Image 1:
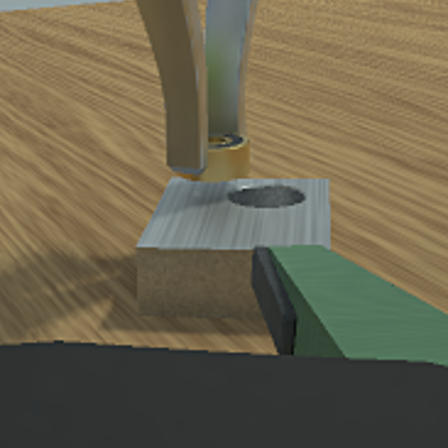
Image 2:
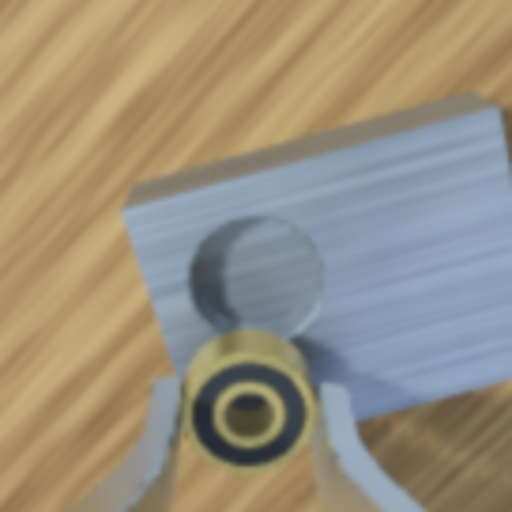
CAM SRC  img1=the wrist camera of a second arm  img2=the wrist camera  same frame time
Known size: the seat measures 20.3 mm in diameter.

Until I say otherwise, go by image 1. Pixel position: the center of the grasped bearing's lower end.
(213, 171)
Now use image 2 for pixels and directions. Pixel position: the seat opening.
(256, 283)
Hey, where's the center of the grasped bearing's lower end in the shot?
(248, 389)
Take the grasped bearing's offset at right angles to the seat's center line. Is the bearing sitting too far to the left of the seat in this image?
Yes
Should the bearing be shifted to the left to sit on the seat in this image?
No
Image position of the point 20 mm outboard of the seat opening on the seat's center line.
(260, 333)
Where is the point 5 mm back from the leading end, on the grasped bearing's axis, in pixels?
(248, 404)
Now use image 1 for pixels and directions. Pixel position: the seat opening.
(266, 195)
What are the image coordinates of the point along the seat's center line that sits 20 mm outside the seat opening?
(266, 120)
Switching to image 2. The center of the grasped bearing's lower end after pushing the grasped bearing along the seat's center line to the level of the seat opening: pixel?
(247, 375)
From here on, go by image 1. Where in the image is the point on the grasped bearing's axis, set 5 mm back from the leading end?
(212, 153)
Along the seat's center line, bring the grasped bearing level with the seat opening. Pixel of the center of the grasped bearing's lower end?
(213, 189)
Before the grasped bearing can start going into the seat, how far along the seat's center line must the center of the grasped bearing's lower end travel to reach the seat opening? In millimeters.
5 mm
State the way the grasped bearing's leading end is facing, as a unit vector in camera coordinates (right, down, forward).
[0.06, 0.96, 0.26]
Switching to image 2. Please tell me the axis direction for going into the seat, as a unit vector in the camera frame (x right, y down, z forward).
[-0.07, -0.31, 0.95]
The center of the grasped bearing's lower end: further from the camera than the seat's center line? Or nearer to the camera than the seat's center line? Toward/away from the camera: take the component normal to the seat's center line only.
Further
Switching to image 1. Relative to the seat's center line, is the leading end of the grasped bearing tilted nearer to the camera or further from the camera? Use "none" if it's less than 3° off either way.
none
